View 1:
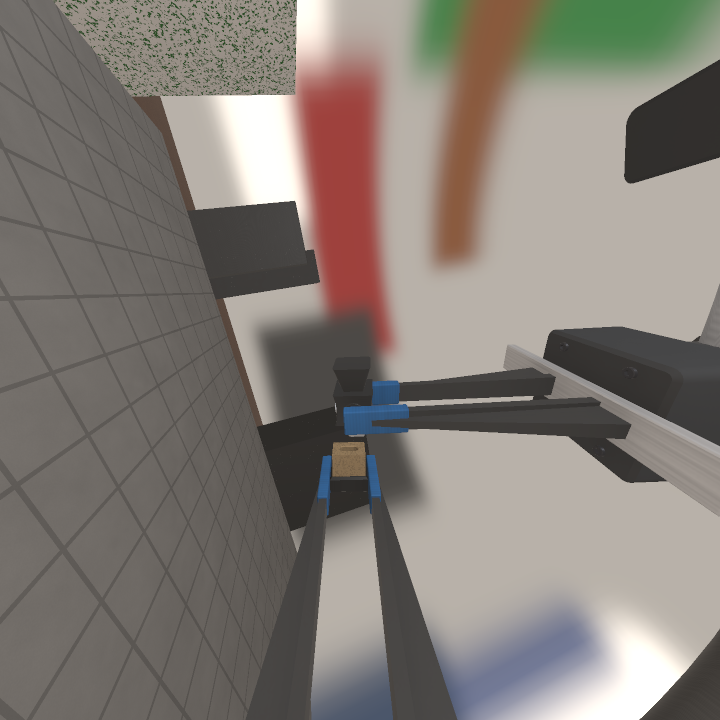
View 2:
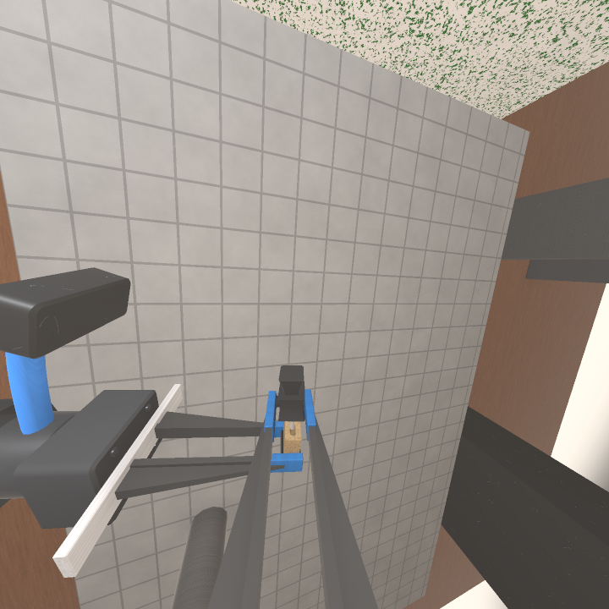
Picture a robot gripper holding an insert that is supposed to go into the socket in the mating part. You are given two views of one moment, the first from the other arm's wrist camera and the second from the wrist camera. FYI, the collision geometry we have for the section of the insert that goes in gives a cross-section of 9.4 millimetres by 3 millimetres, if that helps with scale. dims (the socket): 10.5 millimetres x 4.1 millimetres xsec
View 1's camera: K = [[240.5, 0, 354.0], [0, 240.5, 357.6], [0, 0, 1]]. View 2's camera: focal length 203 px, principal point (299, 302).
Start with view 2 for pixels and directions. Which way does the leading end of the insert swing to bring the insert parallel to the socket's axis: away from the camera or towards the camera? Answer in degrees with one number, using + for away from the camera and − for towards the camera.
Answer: 2

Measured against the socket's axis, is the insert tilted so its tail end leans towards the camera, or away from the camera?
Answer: Away

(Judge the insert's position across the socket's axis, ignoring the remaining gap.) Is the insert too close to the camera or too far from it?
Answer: Too close

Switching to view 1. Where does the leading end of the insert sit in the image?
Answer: (356, 435)

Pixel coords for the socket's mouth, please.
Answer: (348, 448)

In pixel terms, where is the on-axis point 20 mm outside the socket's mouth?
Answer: (348, 416)

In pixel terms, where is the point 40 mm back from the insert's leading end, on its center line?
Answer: (352, 369)

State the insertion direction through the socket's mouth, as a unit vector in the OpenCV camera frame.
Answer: [0.00, 0.97, 0.24]

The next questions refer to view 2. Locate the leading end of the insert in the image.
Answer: (292, 424)

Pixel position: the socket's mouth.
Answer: (292, 428)

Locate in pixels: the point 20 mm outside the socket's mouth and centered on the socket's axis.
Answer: (296, 408)

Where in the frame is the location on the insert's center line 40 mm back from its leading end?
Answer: (291, 377)

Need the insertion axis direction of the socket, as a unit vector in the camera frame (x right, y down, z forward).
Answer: [-0.13, 0.94, 0.32]

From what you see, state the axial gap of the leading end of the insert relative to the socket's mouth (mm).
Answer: 9.7 mm

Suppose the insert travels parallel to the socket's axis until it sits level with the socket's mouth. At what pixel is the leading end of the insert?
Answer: (290, 434)

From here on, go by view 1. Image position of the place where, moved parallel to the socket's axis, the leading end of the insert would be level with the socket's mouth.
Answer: (356, 450)
